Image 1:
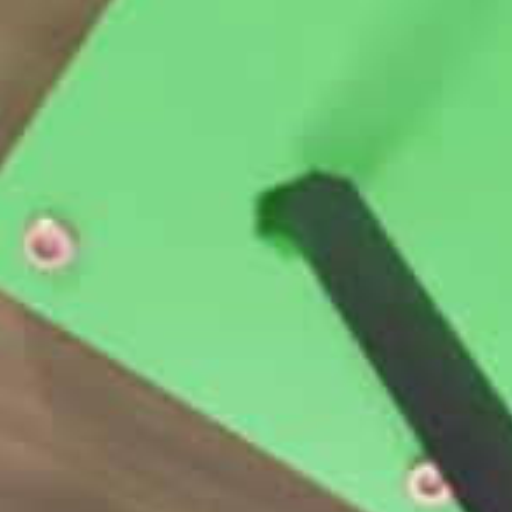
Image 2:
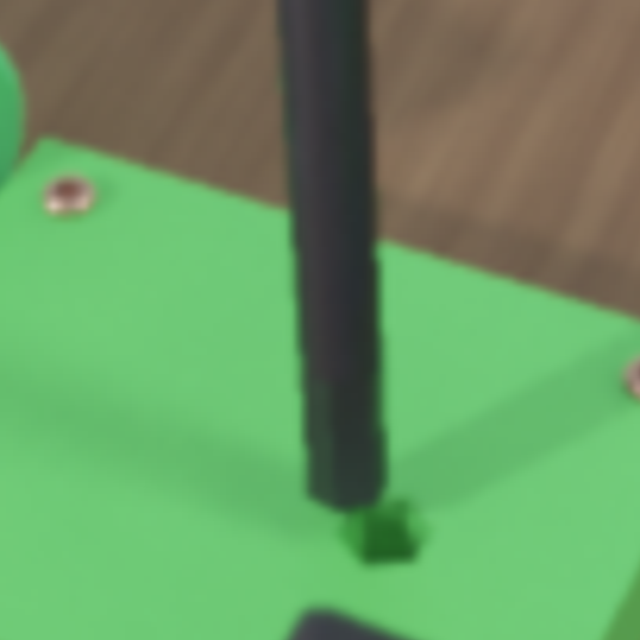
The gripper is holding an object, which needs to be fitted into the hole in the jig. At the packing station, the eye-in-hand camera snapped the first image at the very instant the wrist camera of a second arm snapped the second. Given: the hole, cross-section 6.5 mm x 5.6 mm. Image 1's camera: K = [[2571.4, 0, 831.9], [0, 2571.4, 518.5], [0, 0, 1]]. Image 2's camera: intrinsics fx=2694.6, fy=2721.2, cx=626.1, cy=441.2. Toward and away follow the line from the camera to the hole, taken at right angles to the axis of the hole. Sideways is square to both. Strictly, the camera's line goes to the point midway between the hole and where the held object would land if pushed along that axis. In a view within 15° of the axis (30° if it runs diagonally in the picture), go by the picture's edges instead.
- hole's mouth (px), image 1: x=294, y=221
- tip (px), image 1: x=316, y=203
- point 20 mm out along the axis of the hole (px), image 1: x=259, y=333
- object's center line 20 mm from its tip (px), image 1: x=398, y=326
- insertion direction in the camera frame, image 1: [-0.07, -0.48, 0.88]
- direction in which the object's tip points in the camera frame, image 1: [-0.42, -0.51, 0.75]
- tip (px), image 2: x=348, y=496
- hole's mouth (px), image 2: x=386, y=530
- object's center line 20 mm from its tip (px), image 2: x=334, y=225
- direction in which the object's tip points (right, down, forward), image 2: [0.00, 0.89, 0.45]
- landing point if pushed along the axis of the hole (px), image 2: x=349, y=514
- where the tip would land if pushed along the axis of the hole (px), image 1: x=319, y=192
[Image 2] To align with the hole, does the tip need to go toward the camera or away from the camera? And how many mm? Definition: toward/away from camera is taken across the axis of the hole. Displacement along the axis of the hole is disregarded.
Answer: 2 mm toward
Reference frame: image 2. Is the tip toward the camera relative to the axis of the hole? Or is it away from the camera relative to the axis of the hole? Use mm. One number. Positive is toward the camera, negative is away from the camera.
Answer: -2
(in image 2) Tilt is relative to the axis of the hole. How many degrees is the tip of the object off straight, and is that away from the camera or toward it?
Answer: 22°, toward the camera
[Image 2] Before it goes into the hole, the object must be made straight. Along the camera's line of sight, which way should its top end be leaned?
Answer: Toward the camera
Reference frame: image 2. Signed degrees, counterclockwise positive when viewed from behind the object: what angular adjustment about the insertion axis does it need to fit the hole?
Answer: -10
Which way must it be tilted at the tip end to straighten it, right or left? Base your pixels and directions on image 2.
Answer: right
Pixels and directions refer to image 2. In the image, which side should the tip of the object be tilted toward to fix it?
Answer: Right
